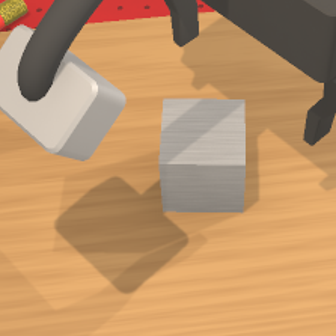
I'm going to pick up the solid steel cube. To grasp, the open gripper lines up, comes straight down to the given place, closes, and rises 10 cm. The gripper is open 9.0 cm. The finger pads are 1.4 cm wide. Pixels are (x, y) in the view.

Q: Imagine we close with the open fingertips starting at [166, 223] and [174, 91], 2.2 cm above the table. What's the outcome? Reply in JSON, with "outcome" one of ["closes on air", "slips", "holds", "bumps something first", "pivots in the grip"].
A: {"outcome": "holds"}
